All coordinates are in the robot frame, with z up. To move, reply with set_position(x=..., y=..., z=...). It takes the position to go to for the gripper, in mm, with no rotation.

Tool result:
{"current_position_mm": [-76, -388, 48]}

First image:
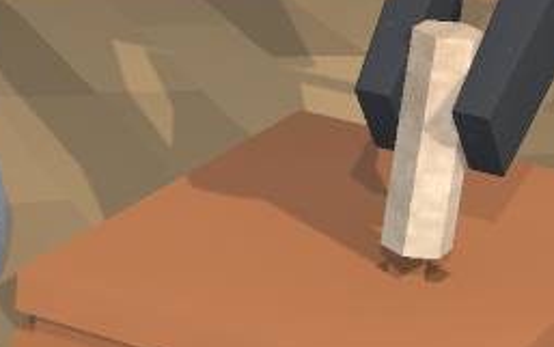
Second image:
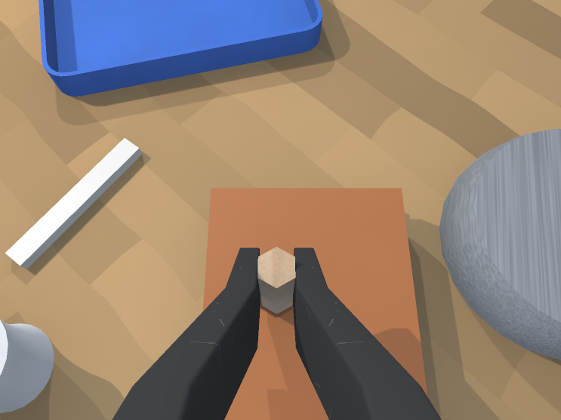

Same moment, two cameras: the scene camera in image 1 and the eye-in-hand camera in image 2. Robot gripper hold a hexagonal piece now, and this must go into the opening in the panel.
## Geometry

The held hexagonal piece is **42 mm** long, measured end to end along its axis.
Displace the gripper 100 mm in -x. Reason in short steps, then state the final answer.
Now at [-76, -388, 48]
Move by [-100, 0, 0]
x: -76 - 100 = -176
y: -388 + 0 = -388
z: 48 + 0 = 48
Final answer: set_position(x=-176, y=-388, z=48)

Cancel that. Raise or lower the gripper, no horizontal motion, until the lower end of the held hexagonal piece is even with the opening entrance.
set_position(x=-76, y=-388, z=44)
